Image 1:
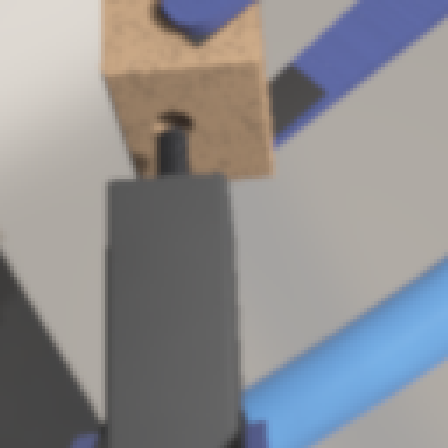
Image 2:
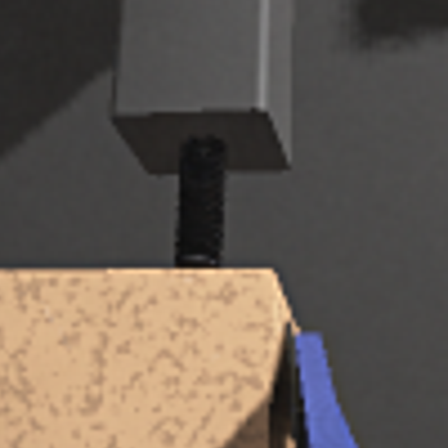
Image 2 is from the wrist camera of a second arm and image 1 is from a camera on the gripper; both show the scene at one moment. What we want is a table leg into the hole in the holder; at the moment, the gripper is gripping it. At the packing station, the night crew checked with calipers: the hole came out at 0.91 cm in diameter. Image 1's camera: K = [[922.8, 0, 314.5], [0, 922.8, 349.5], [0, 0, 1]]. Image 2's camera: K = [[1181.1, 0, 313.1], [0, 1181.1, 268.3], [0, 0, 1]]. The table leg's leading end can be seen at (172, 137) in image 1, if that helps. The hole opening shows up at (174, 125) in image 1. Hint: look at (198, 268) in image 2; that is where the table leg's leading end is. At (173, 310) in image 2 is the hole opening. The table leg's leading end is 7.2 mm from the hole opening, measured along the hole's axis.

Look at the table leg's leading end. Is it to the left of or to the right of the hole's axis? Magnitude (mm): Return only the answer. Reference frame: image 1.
0.6 mm left
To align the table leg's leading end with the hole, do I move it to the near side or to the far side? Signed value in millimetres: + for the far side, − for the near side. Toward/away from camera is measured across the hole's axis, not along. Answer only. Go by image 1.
+3.7
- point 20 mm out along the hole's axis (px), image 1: (176, 190)
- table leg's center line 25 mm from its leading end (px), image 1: (174, 224)
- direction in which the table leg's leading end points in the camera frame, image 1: [-0.09, -0.88, 0.47]
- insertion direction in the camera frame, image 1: [-0.09, -0.88, 0.47]
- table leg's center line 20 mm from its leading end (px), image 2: (203, 154)
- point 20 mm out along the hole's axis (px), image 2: (179, 194)
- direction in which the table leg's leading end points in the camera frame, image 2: [-0.02, 0.95, -0.30]
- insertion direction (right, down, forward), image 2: [-0.02, 0.95, -0.30]
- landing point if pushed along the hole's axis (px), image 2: (195, 310)
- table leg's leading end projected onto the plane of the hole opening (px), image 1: (171, 114)
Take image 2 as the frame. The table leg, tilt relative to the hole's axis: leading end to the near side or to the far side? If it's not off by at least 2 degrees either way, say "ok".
ok
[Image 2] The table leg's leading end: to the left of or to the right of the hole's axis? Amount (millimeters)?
3.7 mm right
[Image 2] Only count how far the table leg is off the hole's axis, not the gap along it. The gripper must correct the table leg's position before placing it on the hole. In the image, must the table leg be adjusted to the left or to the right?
To the left
